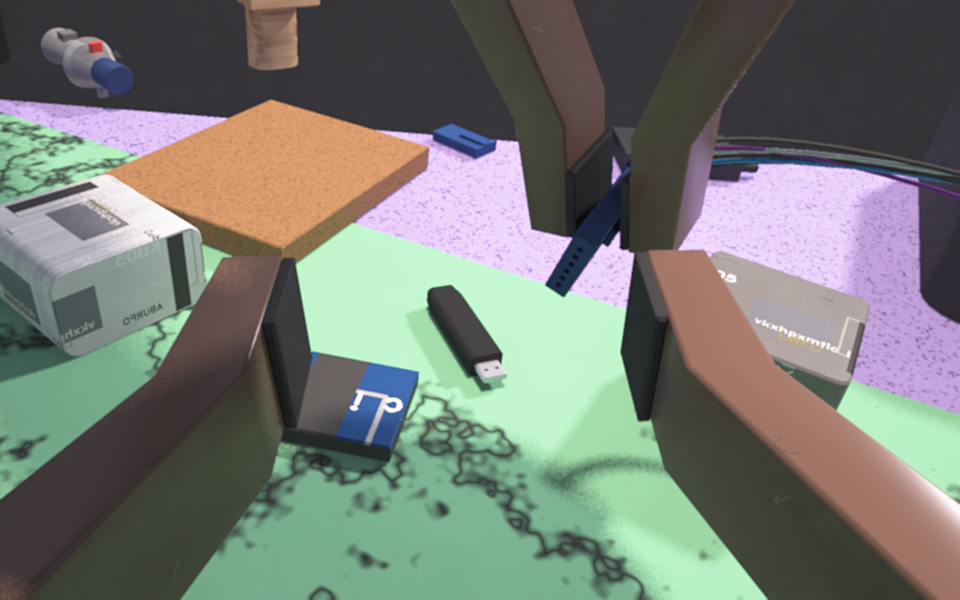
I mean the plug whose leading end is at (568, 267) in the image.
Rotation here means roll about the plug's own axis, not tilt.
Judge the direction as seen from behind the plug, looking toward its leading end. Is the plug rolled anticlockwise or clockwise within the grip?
Anticlockwise

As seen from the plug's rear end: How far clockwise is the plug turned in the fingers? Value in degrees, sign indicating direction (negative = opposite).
-26
